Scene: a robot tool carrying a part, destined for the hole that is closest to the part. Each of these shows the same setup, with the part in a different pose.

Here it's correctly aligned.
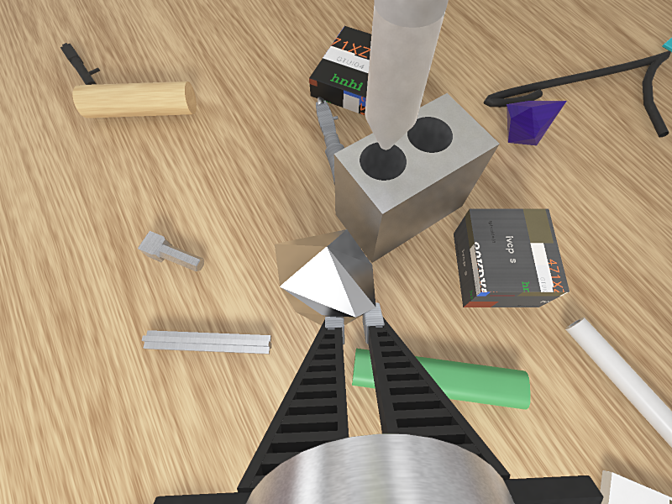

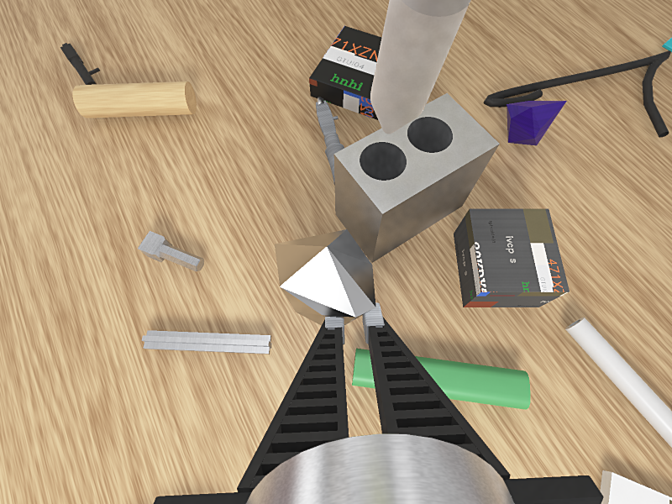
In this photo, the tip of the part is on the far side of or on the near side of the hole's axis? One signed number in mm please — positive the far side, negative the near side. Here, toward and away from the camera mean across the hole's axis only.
0
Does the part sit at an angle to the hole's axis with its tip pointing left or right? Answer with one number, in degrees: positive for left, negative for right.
5

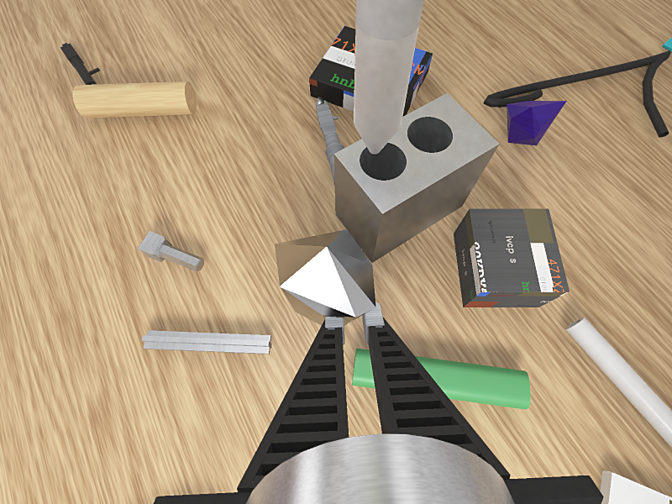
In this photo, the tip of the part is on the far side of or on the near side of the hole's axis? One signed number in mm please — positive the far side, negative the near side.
5
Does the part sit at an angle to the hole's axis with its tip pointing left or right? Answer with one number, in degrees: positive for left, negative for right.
-1

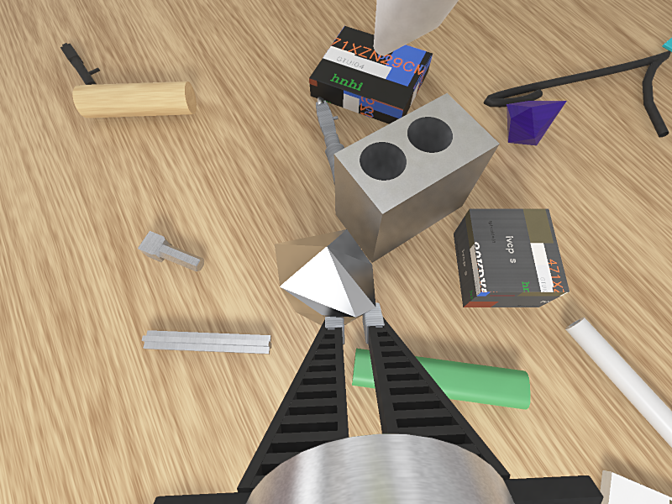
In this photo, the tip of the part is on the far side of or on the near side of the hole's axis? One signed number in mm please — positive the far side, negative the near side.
-4
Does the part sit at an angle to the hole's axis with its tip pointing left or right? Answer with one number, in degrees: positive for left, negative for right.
22

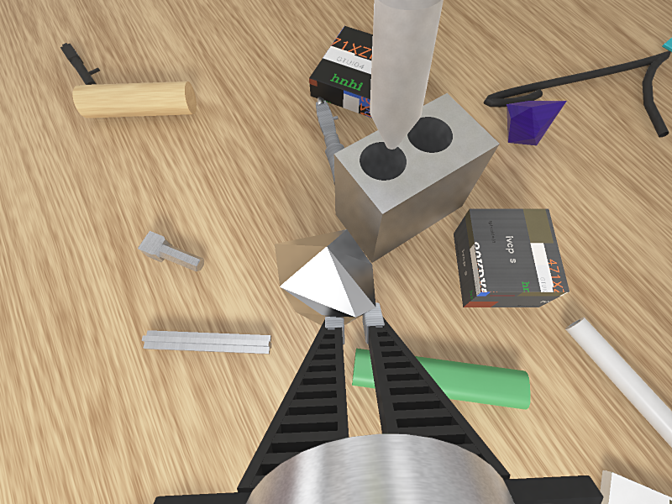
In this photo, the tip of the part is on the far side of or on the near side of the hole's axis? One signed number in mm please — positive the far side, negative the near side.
1
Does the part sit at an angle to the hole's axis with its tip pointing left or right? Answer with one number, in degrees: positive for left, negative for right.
-3

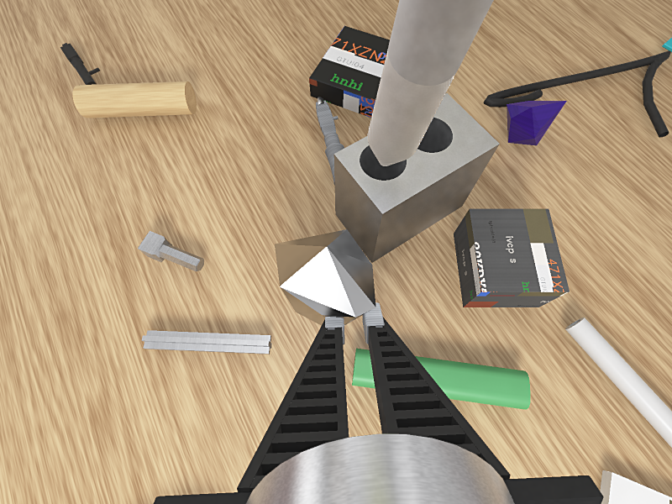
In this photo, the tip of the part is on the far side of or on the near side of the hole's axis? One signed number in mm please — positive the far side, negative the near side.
-7
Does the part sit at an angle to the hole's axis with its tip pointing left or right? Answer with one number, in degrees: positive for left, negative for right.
5
